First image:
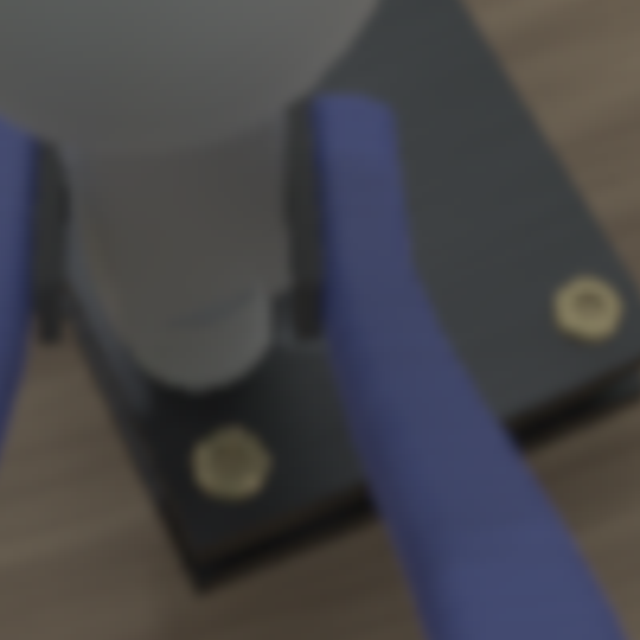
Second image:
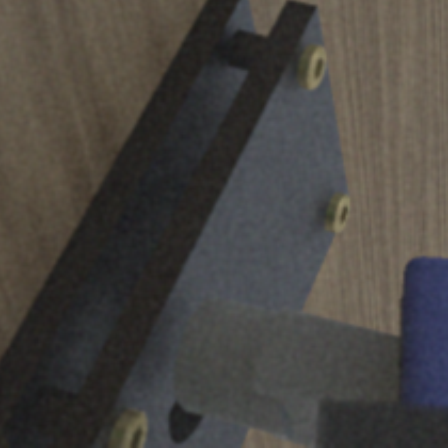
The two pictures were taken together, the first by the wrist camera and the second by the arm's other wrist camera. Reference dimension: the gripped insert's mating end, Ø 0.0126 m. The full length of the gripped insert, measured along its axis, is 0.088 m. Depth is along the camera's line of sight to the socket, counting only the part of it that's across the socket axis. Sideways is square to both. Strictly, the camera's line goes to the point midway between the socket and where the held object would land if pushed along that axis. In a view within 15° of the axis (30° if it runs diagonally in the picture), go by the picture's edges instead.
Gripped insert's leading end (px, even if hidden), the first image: (198, 321)
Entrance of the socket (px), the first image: (311, 276)
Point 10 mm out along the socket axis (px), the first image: (317, 224)
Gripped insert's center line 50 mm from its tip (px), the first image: (152, 13)
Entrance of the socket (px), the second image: (196, 382)
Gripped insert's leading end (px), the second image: (199, 352)
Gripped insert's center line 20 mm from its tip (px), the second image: (366, 395)
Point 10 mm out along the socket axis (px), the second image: (274, 407)
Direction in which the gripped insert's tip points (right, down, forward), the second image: [-0.94, -0.15, 0.32]
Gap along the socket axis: 2.9 mm
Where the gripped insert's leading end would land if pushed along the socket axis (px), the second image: (176, 345)
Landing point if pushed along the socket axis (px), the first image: (198, 335)
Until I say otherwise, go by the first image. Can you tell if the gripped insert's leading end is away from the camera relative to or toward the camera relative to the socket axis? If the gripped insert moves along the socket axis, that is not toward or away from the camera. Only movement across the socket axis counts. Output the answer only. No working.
Toward
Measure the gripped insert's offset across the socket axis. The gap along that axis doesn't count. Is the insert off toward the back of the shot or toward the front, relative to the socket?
Toward the front
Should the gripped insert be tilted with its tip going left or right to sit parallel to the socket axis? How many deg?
Left, 3.7°
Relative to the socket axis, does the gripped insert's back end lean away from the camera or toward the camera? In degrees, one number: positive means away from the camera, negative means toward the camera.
-0.7
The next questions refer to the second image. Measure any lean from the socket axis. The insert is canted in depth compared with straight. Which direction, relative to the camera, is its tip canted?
Away from the camera
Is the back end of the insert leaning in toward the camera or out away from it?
toward
